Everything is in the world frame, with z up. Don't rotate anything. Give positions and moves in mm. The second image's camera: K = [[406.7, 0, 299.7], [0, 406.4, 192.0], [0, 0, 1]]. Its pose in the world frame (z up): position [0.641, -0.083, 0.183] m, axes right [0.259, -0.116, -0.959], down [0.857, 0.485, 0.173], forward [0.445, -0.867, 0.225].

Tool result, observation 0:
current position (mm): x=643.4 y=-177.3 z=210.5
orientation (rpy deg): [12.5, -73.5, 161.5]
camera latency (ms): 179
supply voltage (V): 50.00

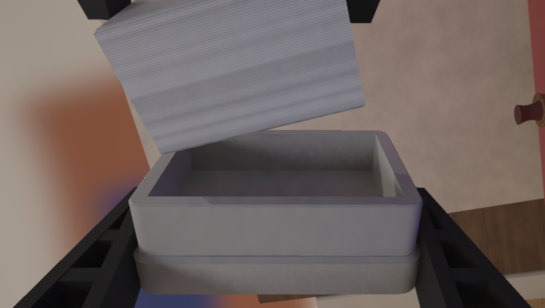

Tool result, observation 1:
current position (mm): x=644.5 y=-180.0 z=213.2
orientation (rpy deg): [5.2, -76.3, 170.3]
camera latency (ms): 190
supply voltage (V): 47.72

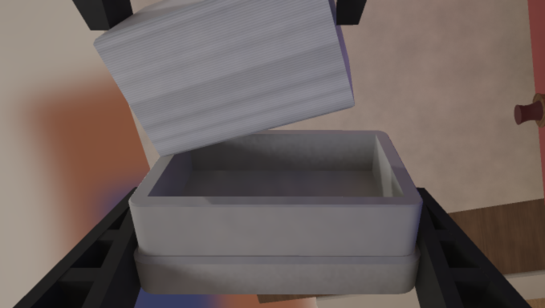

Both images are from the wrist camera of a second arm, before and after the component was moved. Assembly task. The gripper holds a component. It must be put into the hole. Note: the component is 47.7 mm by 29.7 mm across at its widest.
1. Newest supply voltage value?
47.72 V
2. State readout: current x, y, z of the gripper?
x=644.5 y=-180.0 z=213.2
